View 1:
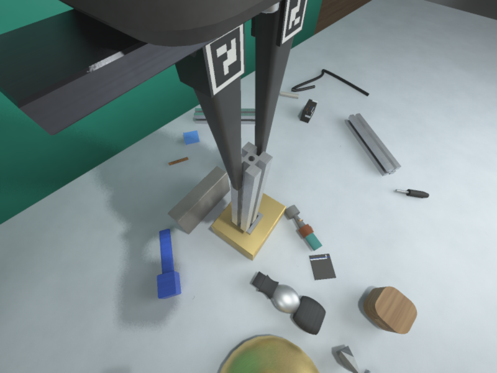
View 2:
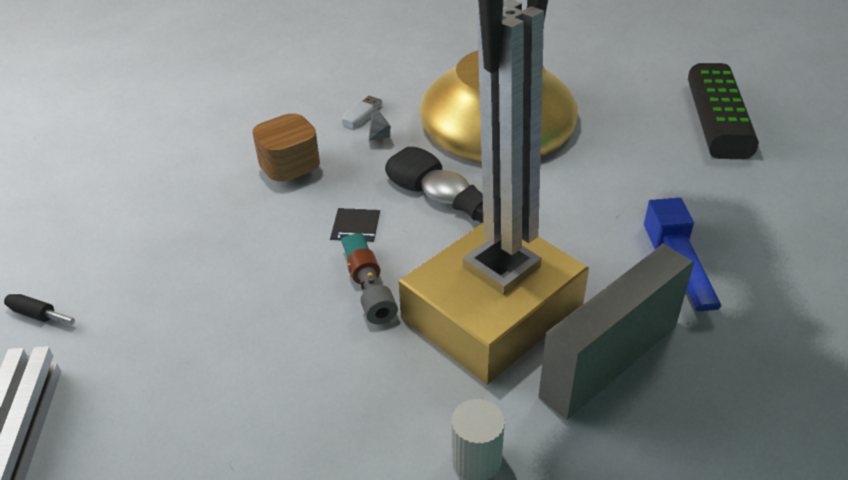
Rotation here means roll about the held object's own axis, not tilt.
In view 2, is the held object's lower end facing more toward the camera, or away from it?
away
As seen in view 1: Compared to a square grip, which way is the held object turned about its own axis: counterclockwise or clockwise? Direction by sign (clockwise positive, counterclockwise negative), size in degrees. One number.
0
